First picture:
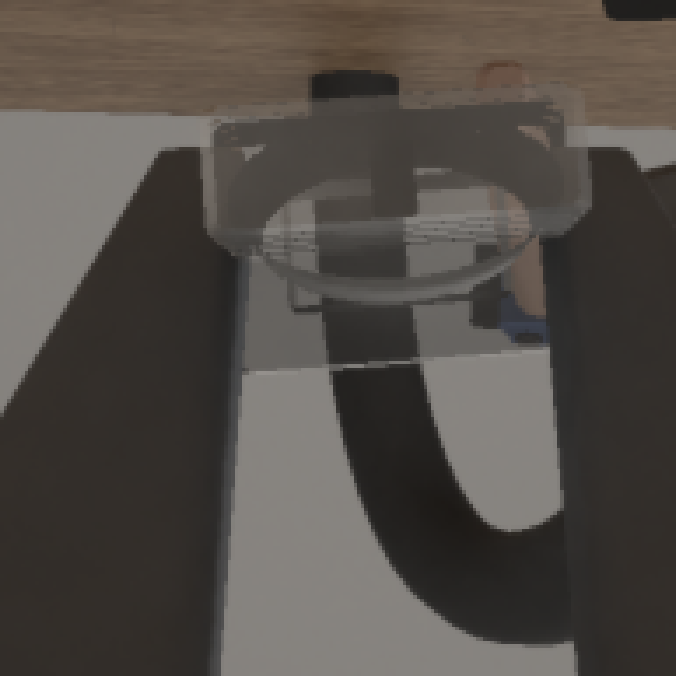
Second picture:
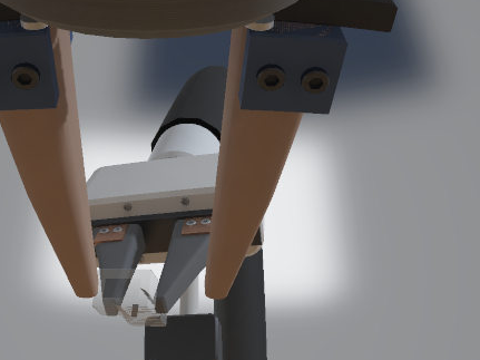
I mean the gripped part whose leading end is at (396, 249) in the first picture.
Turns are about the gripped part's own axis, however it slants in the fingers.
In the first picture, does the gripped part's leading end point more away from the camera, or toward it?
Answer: away
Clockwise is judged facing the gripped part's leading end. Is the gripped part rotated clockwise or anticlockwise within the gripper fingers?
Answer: clockwise
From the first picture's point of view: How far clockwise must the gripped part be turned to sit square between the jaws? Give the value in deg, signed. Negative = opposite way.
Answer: 4.1
